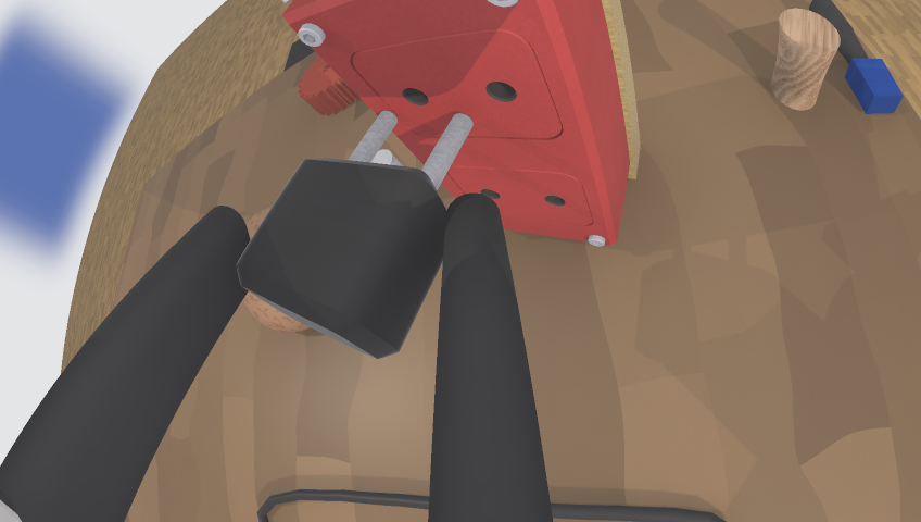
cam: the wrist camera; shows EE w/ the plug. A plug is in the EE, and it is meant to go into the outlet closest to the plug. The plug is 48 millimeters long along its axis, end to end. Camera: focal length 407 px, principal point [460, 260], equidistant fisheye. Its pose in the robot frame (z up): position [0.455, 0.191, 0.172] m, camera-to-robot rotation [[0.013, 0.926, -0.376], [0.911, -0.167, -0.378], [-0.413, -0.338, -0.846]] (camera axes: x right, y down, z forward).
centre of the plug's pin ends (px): [424, 117]
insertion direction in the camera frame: [0.30, -0.93, 0.23]
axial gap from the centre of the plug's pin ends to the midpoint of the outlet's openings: 1 mm
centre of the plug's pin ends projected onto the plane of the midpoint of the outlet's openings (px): [426, 113]

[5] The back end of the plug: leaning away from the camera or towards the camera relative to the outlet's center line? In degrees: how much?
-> 6° towards

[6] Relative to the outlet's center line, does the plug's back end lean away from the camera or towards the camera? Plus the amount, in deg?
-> 6° towards

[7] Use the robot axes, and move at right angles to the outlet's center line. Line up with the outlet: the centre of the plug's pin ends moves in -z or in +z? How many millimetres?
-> 6 mm +z

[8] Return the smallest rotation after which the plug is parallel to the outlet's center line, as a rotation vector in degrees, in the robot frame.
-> [3, 9, 2]

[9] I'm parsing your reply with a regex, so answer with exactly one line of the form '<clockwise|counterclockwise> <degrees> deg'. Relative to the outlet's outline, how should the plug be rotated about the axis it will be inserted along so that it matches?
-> counterclockwise 4 deg

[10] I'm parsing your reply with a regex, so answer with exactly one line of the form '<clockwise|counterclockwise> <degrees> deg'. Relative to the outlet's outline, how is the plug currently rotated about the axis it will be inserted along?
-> clockwise 4 deg

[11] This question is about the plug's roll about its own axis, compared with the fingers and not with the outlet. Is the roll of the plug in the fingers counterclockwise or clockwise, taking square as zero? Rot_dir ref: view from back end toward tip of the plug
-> counterclockwise

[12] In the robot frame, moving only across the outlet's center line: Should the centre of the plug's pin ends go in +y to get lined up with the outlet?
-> yes

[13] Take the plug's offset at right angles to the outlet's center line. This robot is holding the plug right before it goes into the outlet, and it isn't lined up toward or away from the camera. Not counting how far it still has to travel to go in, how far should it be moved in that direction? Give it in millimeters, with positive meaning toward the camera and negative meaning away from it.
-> +11 mm

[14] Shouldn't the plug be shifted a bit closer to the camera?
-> Yes

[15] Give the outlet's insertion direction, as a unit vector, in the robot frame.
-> [-0.94, 0.34, 0.00]

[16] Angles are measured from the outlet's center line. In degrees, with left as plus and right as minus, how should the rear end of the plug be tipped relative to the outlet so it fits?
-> -8°
